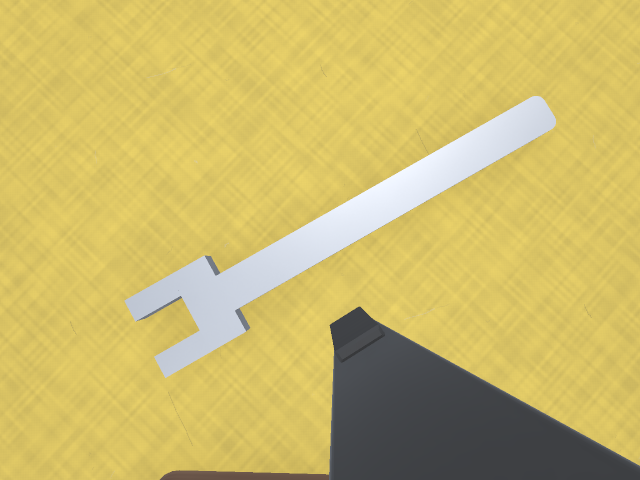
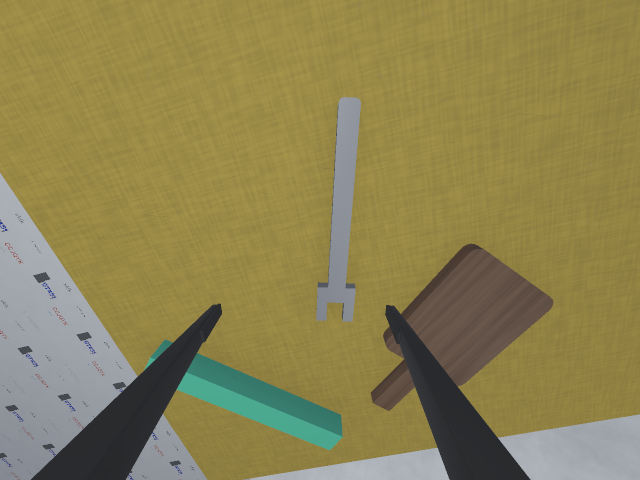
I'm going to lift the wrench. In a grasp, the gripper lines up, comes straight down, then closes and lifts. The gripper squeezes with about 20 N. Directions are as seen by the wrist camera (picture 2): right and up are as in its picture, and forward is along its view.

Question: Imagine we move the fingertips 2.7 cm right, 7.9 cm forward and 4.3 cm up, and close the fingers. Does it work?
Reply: No.
